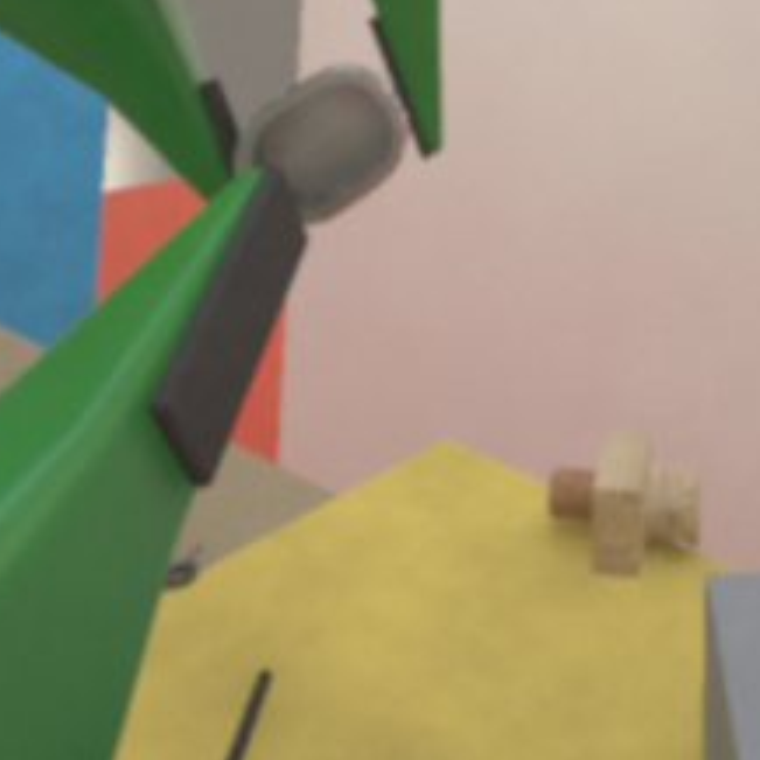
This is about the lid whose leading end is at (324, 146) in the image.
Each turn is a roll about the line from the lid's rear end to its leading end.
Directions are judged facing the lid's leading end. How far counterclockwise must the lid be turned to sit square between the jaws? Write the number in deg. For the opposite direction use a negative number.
-12
